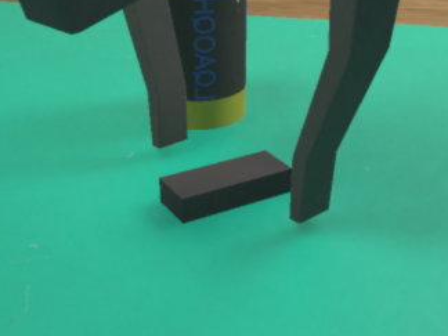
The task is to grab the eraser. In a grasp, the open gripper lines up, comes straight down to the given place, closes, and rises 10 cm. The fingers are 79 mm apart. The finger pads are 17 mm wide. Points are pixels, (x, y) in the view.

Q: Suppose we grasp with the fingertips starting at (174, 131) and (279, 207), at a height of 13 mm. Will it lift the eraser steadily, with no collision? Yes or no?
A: No
